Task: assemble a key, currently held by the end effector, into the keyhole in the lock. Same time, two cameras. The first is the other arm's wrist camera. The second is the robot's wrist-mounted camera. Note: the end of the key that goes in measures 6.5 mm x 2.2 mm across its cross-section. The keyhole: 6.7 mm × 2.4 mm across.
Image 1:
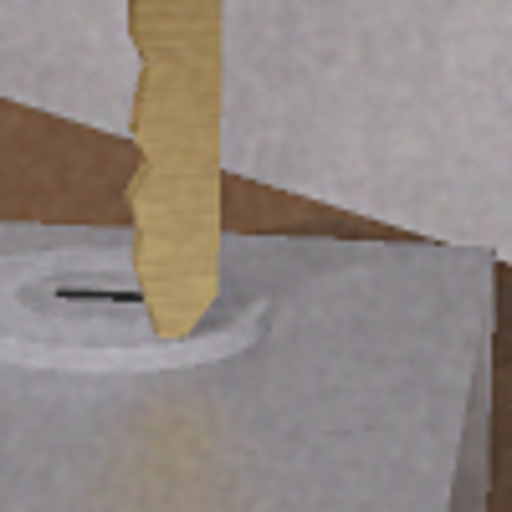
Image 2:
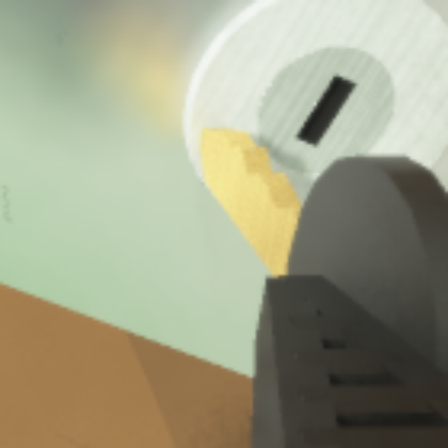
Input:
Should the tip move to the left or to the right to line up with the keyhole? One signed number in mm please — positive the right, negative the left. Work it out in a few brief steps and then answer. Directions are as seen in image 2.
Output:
Tip at (212, 137), keyhole at (325, 110)
Gap along the axis ≈ 0.2 mm
Pushed straight in, it lands at (212, 136)
Its miss has a component of 108.5 px to the left
Scale that way ≈ 10.81 px/mm
Offset = 108.5 / 10.81 = 10.0 mm
Answer: +10.0
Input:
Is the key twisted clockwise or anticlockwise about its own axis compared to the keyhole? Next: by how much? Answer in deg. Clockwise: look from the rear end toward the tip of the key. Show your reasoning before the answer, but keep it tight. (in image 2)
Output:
Across its tip, its midline runs from (200, 137) to (224, 136)
Matched to the keyhole, that would run from (202, 133) to (222, 141)
So it's rolled about 23° anticlockwise
Answer: Anticlockwise, 23°
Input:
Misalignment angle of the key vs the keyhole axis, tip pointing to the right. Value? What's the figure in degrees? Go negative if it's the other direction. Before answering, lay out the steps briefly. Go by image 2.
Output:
Tip at (212, 137)
20 mm back along its center line: (285, 230)
If it were straight, that would be at (285, 230)
The difference has a component of 0.0 px to the left
At about 12.11 px/mm, that's 0.0 / 12.11 = 0.0 mm
Its rear end leans asin(0.0 / 20) = 0° that way
Answer: 0
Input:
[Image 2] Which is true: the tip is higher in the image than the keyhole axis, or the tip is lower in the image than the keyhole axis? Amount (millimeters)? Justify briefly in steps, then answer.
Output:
Tip at (212, 137), keyhole at (325, 110)
Gap along the axis ≈ 0.2 mm
Pushed straight in, it lands at (212, 136)
Its miss has a component of 26.5 px toward the bottom of the picture
Scale that way ≈ 10.23 px/mm
Offset = 26.5 / 10.23 = 2.6 mm
Answer: Lower, 2.6 mm
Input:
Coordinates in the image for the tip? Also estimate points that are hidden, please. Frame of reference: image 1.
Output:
(169, 332)
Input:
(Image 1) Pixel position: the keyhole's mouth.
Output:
(100, 295)
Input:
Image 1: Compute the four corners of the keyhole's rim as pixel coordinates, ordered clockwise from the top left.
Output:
(58, 288), (148, 293), (144, 303), (53, 298)
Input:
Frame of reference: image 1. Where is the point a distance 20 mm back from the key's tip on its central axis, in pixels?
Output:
(173, 62)
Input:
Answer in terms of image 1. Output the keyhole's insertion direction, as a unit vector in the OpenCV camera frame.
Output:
[-0.01, 0.98, 0.21]
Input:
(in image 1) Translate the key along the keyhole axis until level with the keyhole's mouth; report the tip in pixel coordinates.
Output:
(169, 334)
